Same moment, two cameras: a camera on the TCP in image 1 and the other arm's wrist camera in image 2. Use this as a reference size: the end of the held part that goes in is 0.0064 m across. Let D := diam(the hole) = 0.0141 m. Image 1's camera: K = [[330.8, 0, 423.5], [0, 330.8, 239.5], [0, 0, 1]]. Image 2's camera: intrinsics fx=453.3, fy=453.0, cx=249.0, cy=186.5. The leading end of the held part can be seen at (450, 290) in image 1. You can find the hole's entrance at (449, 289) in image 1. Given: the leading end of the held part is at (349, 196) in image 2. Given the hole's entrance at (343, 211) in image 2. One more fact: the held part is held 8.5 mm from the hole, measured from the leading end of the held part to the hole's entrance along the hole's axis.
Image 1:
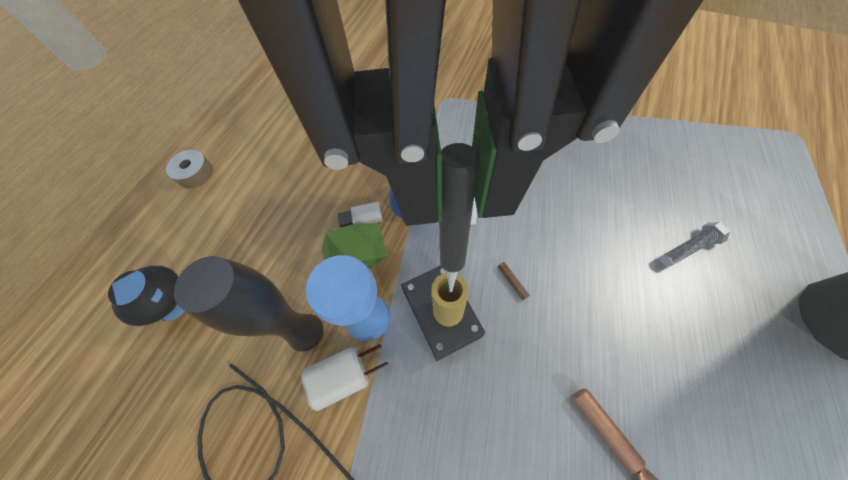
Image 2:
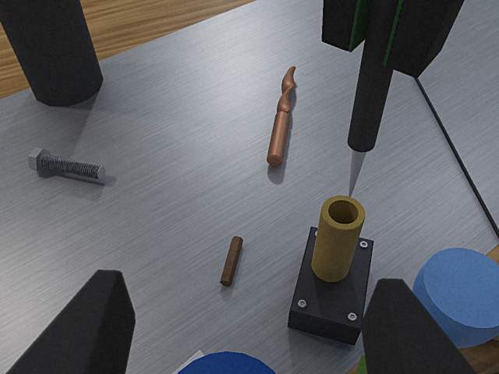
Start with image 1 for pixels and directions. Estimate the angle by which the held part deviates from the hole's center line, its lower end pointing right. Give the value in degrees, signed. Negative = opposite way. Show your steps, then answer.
Lower end at (450, 290)
50 mm back along its center line: (453, 245)
If it were straight, that would be at (453, 252)
The difference has a component of 1.0 px left
At about 2.59 px/mm, that's 1.0 / 2.59 = 0.4 mm
Its rear end leans asin(0.4 / 50) = 0° that way
Answer: 0

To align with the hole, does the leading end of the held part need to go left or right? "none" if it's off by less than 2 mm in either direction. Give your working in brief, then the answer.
Lower end at (450, 290), hole at (449, 289)
Gap along the axis ≈ 8.5 mm
Pushed straight in, it lands at (450, 295)
Its miss has a component of 1.1 px right
Scale that way ≈ 1.84 px/mm
Offset = 1.1 / 1.84 = 0.6 mm
Answer: none

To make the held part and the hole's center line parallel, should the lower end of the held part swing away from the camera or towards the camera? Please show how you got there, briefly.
Lower end at (450, 290)
50 mm back along its center line: (453, 245)
If it were straight, that would be at (453, 252)
The difference has a component of 7.2 px away from the camera
At about 2.36 px/mm, that's 7.2 / 2.36 = 3.1 mm
Its rear end leans asin(3.1 / 50) = 4° that way, so its lower end points towards the camera
Answer: away

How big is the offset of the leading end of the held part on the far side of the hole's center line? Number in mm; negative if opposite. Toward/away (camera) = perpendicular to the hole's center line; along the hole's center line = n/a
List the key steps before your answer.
Image 1: lower end at (450, 290), hole at (449, 289)
Image 2: lower end at (349, 196), hole at (343, 211)
Let g be the gap along the axis, d the offset away from image 1's camera, and s the offset to the right in image 1
s ≈ 0.6 mm
In image 1 it looks -0.6 mm out along the axis: 0.29 g + 0.96 d - 0.01 s = -0.6
In image 2 it looks 7.7 mm out along the axis: 0.62 g - 0.68 d + 0.4 s = 7.7
Solving: g = 8.5 mm, d = -3.2 mm
Answer: -3.2
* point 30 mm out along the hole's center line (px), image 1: (451, 270)
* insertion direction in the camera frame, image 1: [0.05, 0.43, 0.90]
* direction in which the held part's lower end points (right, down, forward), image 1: [0.05, 0.49, 0.87]
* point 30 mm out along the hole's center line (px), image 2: (353, 169)
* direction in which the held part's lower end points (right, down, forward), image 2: [0.05, 0.60, 0.80]
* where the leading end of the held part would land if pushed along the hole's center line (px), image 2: (347, 207)

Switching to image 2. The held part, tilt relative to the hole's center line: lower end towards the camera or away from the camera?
away

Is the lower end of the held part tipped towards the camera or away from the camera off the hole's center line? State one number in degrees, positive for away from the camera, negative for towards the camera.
3
